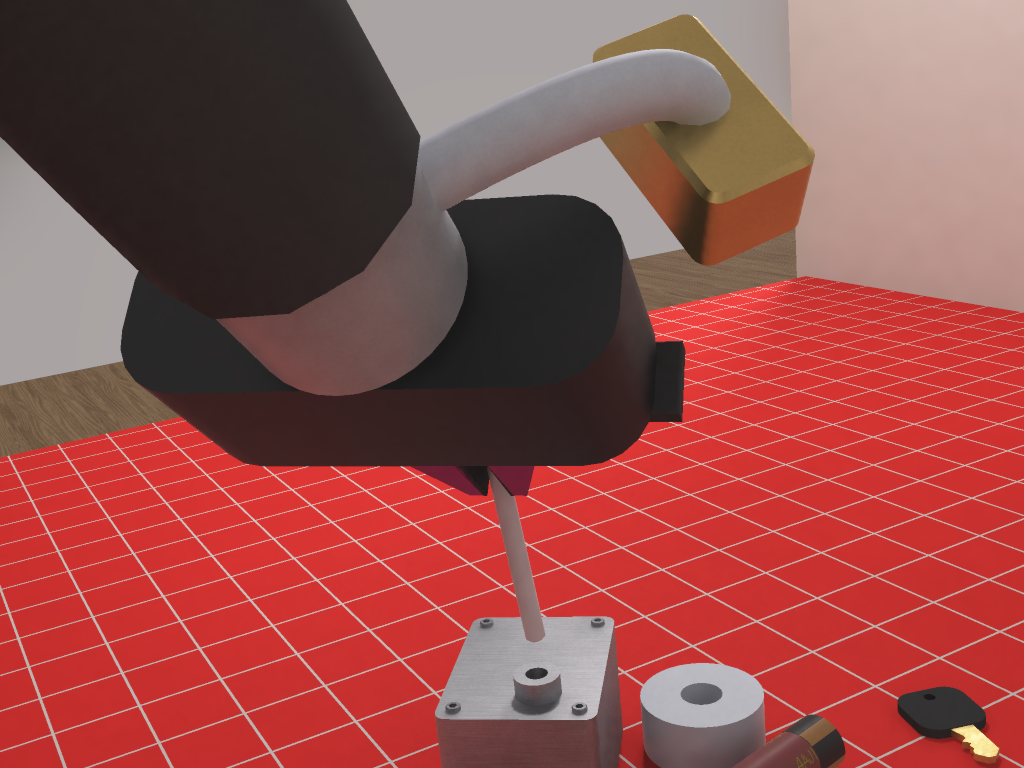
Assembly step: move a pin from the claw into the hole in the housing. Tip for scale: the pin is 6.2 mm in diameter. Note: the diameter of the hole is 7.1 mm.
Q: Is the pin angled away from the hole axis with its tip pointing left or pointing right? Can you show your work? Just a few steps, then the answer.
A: Tip at [536, 638]
50 mm back along its center line: [501, 487]
If it were straight, that would be at [520, 484]
The difference has a component of 19.0 px left
At about 3.42 px/mm, that's 19.0 / 3.42 = 5.6 mm
Its top leans asin(5.6 / 50) = 6° that way, so its tip points right
Answer: Right
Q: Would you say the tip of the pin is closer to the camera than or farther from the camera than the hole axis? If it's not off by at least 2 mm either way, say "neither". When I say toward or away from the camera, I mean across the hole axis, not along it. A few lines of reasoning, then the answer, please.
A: Tip at [536, 638], hole at [536, 673]
Gap along the axis ≈ 13.3 mm
Pushed straight in, it lands at [540, 677]
Its miss has a component of 4.4 px closer to the camera
Scale that way ≈ 1.63 px/mm
Offset = 4.4 / 1.63 = 2.7 mm
Answer: Closer
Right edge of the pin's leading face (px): [543, 637]
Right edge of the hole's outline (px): [547, 672]
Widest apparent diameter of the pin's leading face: 15 px
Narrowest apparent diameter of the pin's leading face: 7 px
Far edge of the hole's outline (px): [536, 667]
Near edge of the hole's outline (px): [537, 679]
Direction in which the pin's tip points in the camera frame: [0.21, 0.94, 0.27]
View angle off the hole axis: 61°
